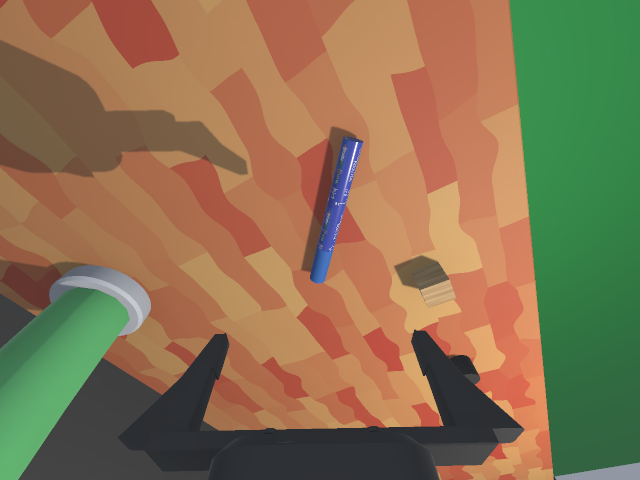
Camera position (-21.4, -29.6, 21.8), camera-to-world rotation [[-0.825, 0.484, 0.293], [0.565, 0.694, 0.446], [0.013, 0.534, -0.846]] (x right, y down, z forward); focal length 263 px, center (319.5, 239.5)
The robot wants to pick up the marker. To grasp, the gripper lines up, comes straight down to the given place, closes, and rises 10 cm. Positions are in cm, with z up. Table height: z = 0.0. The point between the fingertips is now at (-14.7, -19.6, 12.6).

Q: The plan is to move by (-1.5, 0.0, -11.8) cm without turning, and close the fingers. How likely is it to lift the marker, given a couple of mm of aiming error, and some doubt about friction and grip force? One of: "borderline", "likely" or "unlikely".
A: borderline

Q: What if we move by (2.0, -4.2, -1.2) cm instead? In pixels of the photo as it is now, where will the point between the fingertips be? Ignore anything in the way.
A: (243, 290)

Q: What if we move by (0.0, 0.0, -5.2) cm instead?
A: (319, 274)
